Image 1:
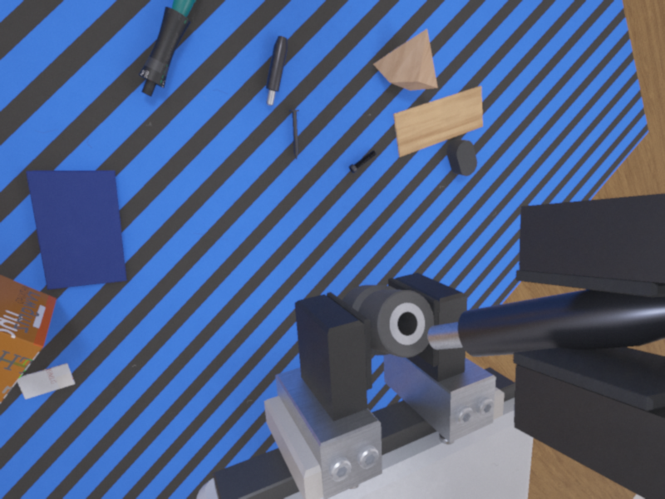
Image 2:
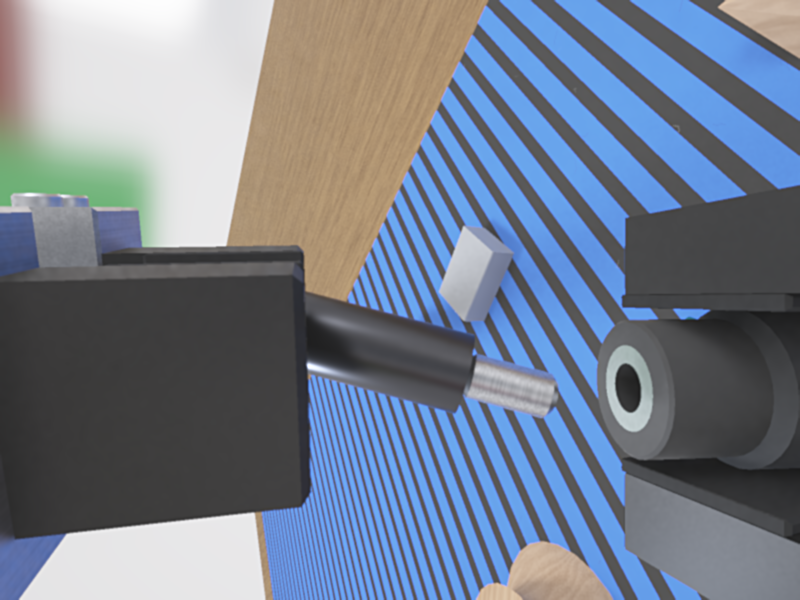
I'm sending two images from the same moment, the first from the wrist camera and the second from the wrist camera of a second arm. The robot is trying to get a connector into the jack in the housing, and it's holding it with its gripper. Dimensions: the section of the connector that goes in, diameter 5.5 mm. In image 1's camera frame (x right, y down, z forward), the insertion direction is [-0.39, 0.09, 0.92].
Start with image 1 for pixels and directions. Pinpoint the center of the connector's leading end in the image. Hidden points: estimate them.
(433, 337)

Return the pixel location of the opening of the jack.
(407, 323)

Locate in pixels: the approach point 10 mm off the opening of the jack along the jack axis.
(431, 327)

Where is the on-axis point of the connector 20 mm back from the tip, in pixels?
(511, 328)

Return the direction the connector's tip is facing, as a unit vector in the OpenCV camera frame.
[-0.58, 0.26, 0.77]

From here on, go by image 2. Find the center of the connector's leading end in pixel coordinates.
(552, 397)

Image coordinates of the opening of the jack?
(627, 387)

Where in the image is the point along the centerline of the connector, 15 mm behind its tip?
(432, 365)

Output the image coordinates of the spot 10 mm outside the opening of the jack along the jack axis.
(551, 389)

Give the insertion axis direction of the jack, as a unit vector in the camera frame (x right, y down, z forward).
[1.00, 0.00, 0.08]

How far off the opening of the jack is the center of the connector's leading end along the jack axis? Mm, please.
10.8 mm

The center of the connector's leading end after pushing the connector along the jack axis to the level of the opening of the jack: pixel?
(638, 395)

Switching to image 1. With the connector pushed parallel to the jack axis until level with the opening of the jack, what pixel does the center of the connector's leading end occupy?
(407, 333)

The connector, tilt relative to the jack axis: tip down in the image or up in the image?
Down

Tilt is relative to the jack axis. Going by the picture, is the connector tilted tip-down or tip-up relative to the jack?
tip-down

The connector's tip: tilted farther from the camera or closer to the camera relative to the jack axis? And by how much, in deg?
11 degrees closer

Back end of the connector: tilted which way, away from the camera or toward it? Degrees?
Away from the camera, 11°

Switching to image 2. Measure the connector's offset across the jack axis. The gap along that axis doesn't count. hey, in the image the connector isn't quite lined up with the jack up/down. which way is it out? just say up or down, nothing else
down

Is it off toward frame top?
No
